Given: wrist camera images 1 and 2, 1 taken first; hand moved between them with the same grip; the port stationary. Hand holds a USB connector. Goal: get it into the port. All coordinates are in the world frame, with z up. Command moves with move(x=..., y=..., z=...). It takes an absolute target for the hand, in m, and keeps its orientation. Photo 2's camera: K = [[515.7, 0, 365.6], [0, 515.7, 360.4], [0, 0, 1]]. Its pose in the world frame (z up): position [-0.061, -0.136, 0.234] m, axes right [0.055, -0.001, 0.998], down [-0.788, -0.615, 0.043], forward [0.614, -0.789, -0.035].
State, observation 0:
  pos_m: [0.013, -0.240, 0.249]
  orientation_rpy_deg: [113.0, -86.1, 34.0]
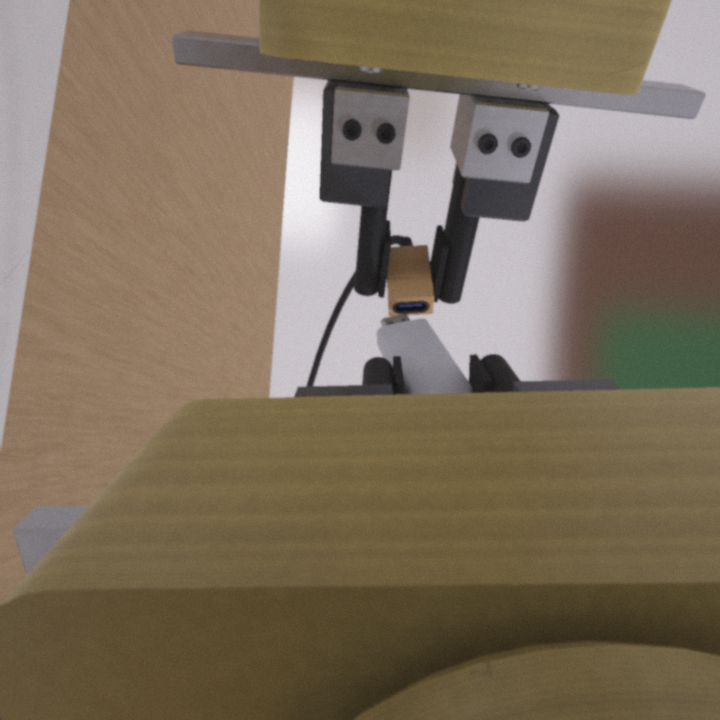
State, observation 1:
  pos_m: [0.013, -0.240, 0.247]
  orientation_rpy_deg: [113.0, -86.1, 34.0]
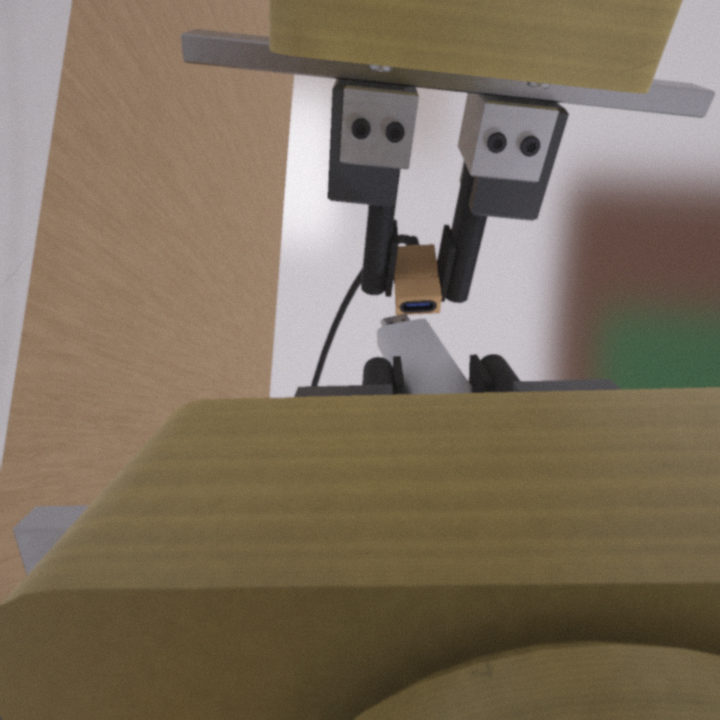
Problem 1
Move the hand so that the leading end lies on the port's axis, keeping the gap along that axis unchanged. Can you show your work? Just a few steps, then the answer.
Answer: Now at [0.013, -0.240, 0.247]
Move by [0.000, 0.001, 0.007]
x: 0.013 + 0.000 = 0.013
y: -0.240 + 0.001 = -0.239
z: 0.247 + 0.007 = 0.254
=> move(x=0.013, y=-0.239, z=0.254)
